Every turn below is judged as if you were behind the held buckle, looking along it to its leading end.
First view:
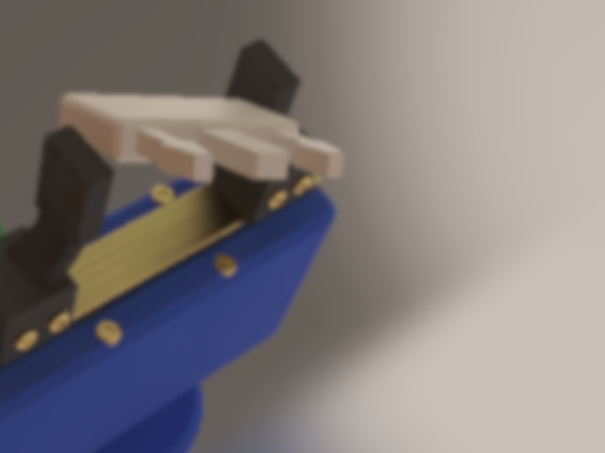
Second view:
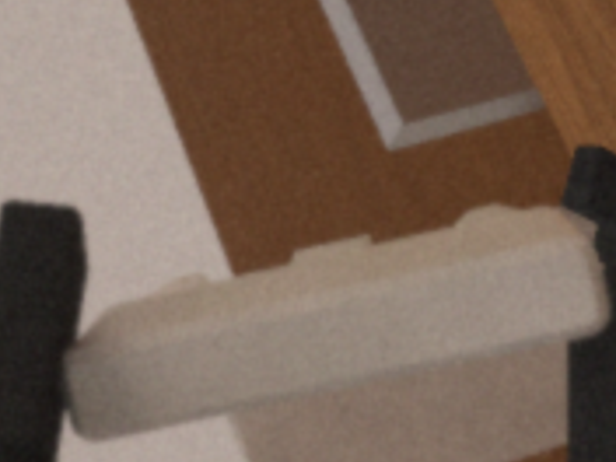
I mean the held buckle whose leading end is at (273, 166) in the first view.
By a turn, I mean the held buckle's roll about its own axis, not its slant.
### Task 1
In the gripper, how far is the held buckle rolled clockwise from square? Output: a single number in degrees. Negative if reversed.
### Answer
-20
